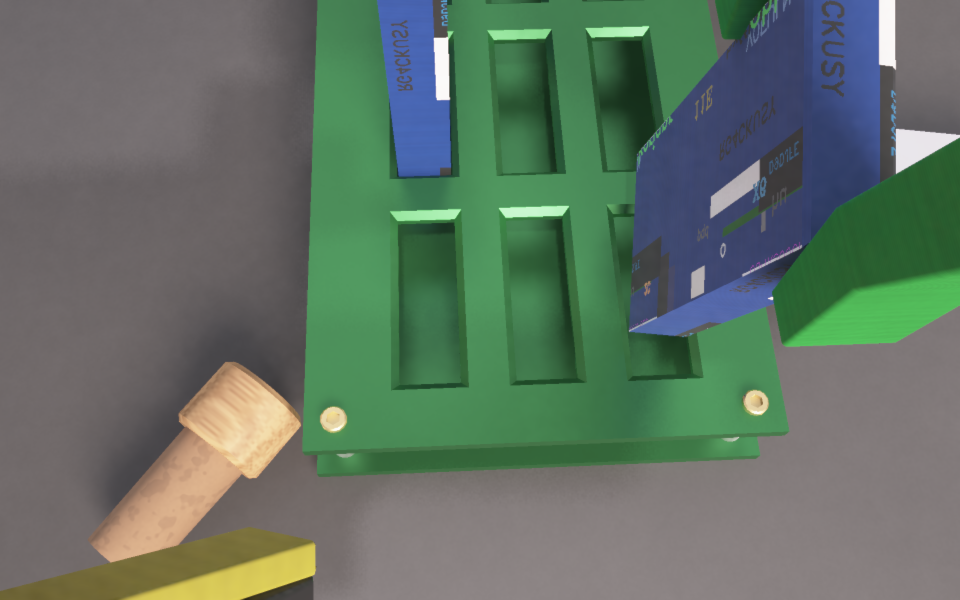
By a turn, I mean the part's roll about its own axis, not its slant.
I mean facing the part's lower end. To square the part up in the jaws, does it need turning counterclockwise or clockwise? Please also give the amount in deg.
clockwise, 5°
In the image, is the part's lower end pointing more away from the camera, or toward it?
away
